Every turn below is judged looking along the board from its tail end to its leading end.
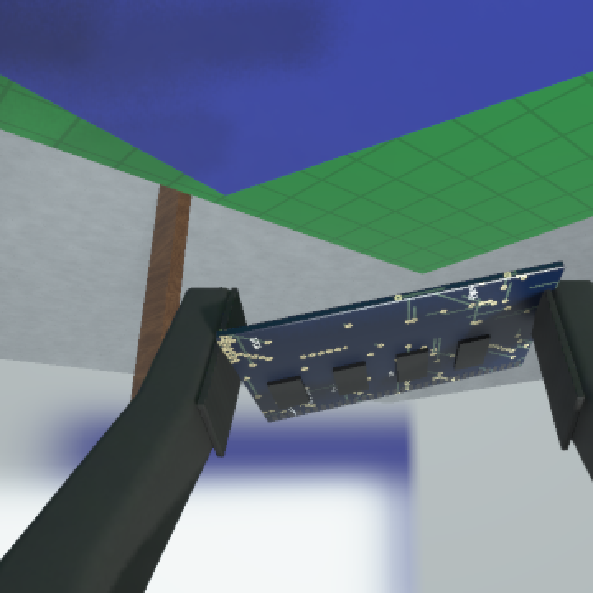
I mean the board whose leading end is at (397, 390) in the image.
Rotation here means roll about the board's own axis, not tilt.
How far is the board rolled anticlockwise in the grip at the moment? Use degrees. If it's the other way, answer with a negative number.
12
